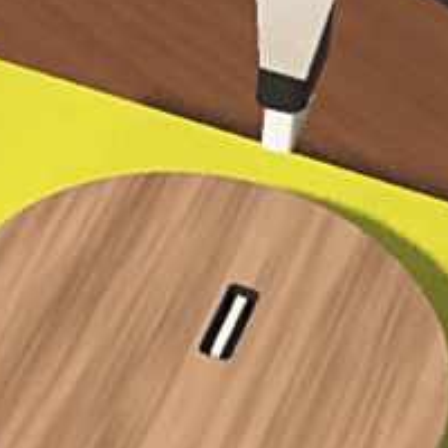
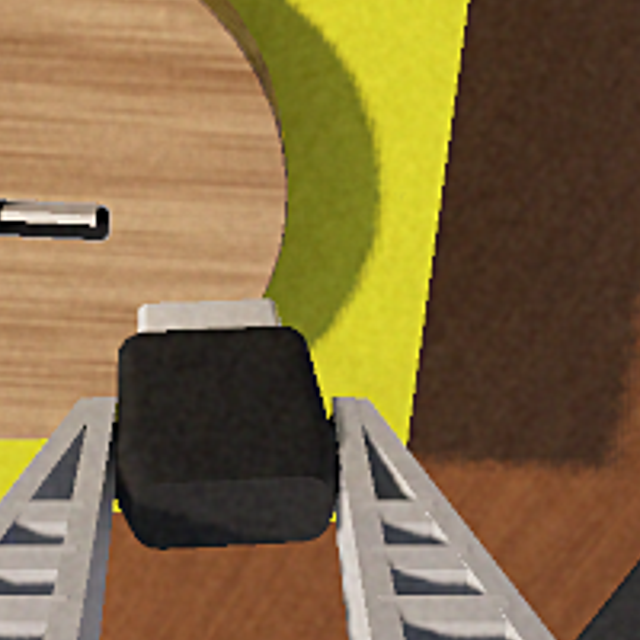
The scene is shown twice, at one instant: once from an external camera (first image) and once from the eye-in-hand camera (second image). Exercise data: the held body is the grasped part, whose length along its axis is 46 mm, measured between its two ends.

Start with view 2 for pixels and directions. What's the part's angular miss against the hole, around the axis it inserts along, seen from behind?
3 degrees counterclockwise

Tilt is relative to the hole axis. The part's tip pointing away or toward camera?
away

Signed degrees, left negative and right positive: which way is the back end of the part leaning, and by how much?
+4°

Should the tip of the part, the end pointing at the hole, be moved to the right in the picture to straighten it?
Yes

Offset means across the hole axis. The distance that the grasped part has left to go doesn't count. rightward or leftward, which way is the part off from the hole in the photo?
rightward

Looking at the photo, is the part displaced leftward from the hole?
No

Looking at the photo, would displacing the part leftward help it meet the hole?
Yes
